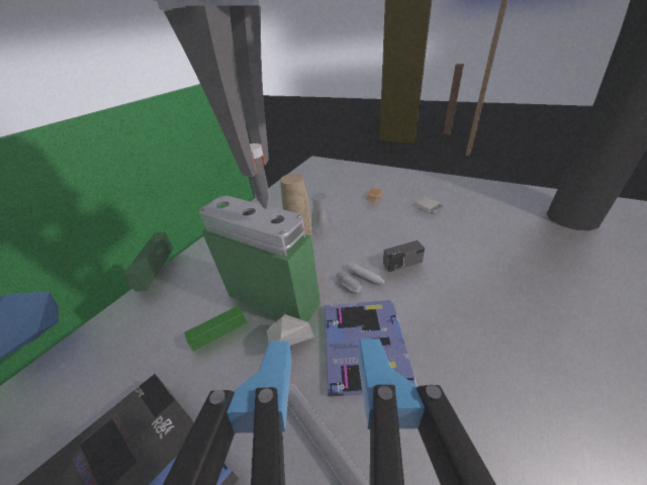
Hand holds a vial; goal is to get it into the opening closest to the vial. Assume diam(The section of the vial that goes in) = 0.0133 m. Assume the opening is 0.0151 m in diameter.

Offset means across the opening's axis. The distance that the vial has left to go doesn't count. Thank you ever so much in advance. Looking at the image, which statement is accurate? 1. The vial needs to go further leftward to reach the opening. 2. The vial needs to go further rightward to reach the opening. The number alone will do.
2

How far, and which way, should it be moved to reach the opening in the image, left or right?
8.7 mm right

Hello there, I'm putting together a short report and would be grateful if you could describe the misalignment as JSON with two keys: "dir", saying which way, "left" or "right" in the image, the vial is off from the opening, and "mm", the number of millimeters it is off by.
{"dir": "left", "mm": 8.7}

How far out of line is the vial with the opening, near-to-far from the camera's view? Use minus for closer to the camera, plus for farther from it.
-3.3 mm
